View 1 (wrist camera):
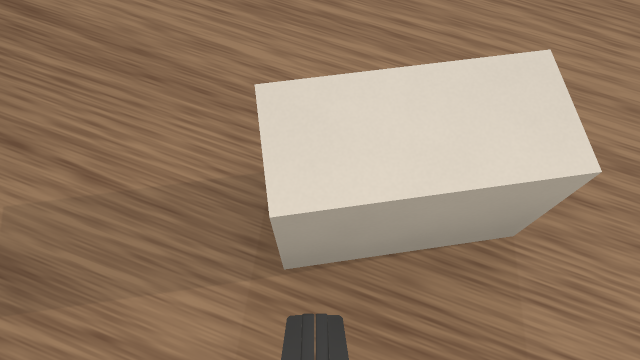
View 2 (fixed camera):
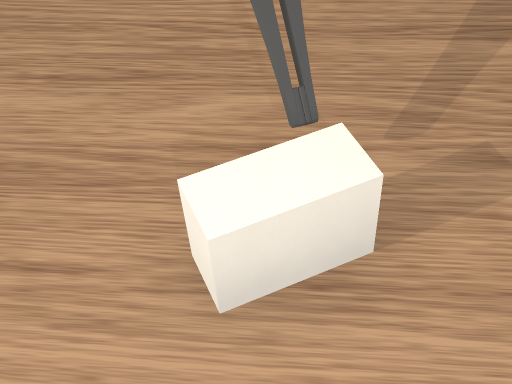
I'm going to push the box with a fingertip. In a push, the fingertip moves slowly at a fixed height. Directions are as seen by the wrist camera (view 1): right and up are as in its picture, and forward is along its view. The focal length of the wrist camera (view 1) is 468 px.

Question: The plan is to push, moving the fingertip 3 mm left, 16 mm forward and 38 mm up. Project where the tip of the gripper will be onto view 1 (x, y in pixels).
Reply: (301, 148)

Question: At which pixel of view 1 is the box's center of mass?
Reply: (402, 171)

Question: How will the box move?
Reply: It slides, and turns clockwise by about 30° (seen from above).

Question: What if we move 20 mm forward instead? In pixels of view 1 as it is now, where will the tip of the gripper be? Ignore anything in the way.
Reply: (315, 301)
